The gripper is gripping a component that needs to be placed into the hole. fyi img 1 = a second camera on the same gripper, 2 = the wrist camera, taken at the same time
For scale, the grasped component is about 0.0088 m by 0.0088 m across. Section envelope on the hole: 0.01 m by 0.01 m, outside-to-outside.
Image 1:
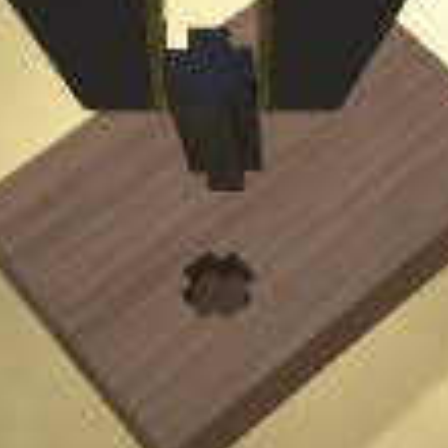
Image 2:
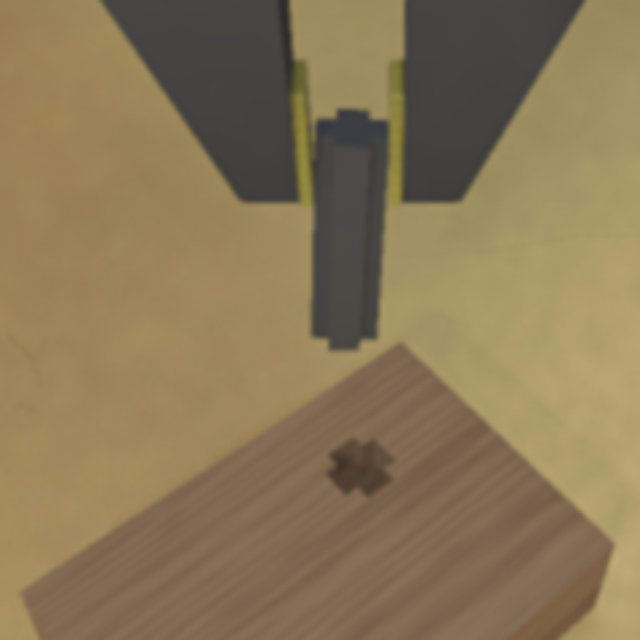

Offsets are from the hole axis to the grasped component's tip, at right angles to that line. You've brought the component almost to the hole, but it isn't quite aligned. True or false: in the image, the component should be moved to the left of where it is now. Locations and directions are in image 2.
False
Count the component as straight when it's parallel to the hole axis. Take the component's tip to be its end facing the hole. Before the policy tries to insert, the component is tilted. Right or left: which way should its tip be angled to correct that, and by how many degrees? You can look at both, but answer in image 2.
Right, 2 degrees
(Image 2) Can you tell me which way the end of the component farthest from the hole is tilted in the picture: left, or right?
Right
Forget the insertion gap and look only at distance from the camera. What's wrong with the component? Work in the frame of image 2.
Too close to the camera.
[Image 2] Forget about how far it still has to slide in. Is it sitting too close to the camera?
Yes
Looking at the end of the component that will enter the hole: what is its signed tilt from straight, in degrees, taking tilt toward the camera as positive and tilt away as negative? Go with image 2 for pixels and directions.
11°
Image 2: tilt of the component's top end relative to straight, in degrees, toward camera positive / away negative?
-11°
